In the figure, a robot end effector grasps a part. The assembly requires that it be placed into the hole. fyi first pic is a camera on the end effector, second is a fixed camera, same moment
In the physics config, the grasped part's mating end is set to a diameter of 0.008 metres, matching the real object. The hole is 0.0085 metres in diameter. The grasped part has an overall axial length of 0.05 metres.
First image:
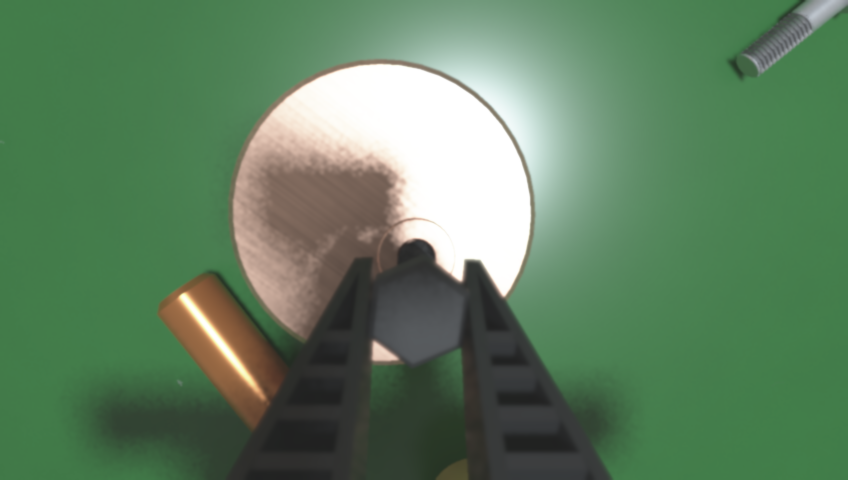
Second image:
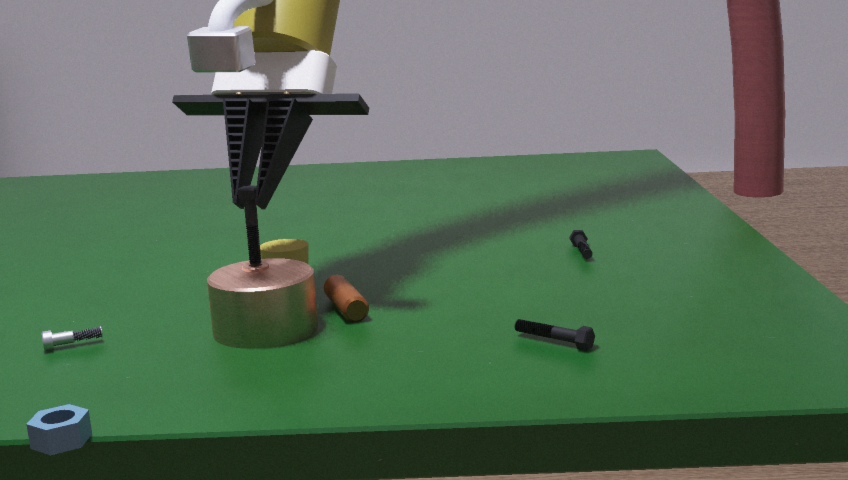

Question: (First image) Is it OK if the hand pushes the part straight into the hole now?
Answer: Yes. It's lined up and straight, so push it straight in.
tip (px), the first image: (416, 258)
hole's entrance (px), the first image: (416, 257)
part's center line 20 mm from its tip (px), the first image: (417, 275)
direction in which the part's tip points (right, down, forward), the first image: [-0.02, -0.12, 0.99]
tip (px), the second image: (255, 262)
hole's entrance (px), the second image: (255, 265)
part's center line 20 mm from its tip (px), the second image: (252, 232)
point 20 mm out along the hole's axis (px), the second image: (252, 235)
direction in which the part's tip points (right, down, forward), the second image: [0.04, 0.96, 0.26]
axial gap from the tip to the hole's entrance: 0.0014 m
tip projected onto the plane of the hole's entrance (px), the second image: (255, 264)
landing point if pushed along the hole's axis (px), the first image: (416, 257)
